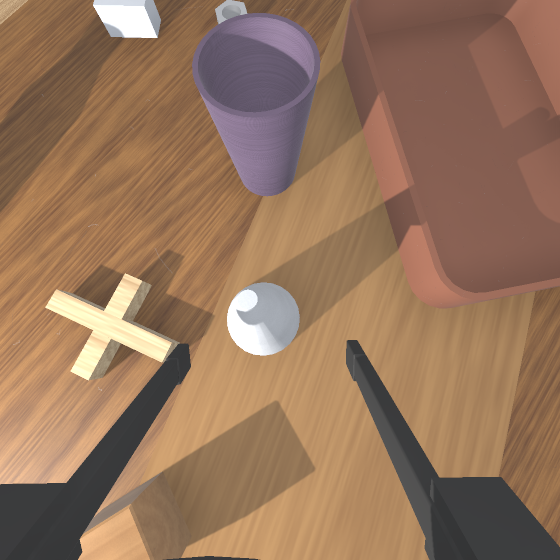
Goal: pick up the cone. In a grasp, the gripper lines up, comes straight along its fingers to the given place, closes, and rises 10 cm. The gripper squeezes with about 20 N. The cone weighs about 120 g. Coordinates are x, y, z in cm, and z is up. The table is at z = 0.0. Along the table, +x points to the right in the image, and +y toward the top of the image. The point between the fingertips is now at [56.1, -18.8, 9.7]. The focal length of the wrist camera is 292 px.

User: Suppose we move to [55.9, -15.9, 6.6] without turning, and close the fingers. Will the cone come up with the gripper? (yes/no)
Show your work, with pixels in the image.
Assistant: Open fingertips: [206, 308] and [332, 305]
Their height above the table: 6.6 cm
Way in: clear.
The fingers overlap it by 3.2 cm from their tips.
Width at the pads: 2.9 cm
Once gripped, the pads press on it about 15° from head-on.
Weight: about 120 g
Center of mass: [260, 314]
The pads can hold that.
Answer: yes
